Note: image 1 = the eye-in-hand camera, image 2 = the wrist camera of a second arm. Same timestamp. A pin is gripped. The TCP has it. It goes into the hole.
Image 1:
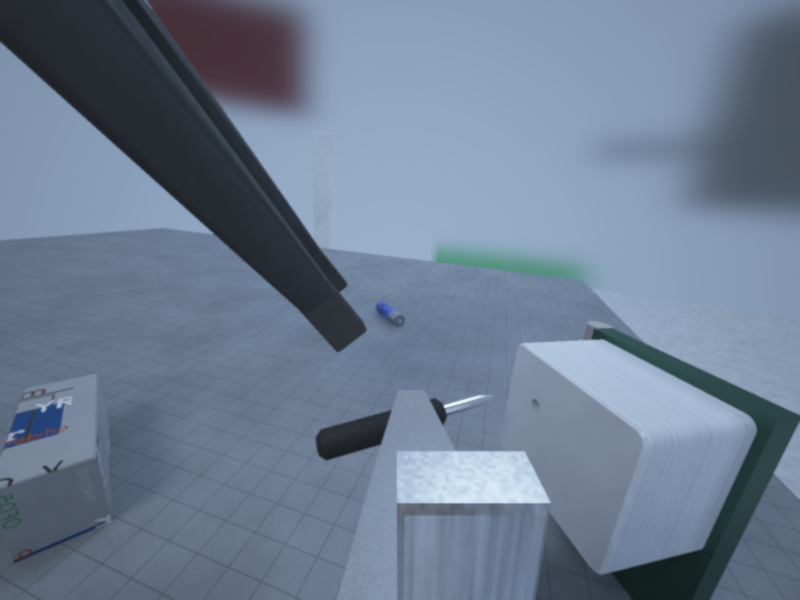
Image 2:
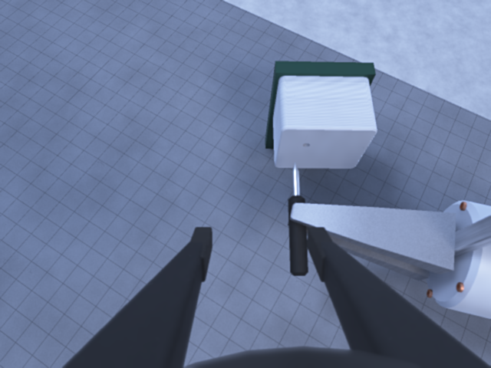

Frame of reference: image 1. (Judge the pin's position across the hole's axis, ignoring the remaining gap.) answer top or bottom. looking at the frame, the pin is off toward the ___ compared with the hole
top
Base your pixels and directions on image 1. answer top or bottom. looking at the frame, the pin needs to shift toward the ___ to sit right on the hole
bottom
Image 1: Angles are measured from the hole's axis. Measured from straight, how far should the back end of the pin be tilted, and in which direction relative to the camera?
6°, toward the camera
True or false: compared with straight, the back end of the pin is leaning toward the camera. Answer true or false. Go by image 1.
false
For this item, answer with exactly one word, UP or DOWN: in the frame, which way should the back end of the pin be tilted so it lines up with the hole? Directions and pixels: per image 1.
UP
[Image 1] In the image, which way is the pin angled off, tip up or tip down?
Tip up
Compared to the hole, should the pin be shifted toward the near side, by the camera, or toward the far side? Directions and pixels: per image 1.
Toward the near side, 6.0 mm.
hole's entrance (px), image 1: (535, 405)
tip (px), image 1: (495, 396)
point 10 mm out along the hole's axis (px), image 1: (511, 407)
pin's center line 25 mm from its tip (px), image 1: (432, 413)
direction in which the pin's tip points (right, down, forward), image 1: [0.96, -0.20, 0.19]
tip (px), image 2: (295, 162)
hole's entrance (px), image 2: (306, 145)
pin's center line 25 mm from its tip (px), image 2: (296, 203)
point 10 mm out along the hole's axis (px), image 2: (307, 159)
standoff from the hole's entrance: 1.23 cm
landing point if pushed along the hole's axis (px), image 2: (294, 145)
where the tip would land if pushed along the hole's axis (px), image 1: (523, 393)
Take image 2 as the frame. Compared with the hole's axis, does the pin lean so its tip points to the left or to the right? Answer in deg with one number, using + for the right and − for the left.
+1
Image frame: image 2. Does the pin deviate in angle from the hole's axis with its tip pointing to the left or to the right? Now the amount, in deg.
1° right
